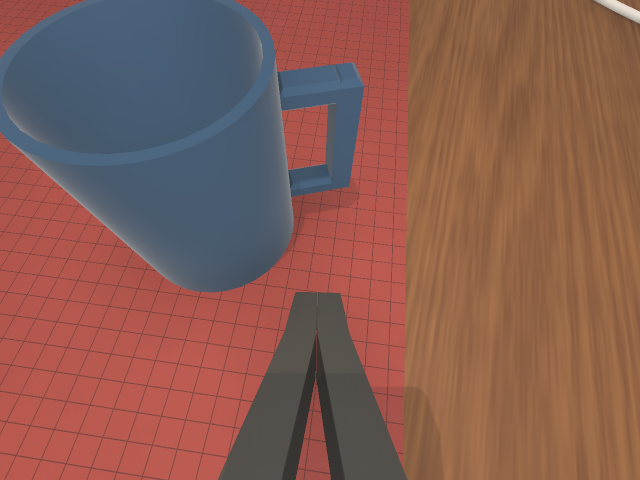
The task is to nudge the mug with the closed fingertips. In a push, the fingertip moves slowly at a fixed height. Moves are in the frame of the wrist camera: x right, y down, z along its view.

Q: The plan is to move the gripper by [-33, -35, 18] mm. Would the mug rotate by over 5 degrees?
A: No.

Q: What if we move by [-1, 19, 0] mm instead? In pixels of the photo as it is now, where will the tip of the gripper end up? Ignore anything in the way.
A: [315, 359]
